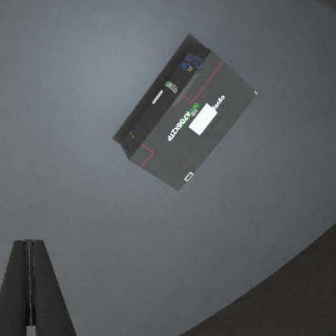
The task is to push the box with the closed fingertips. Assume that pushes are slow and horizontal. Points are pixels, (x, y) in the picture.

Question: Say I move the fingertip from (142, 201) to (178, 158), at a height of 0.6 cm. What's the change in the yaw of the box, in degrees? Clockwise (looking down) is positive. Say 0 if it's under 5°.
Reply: -13
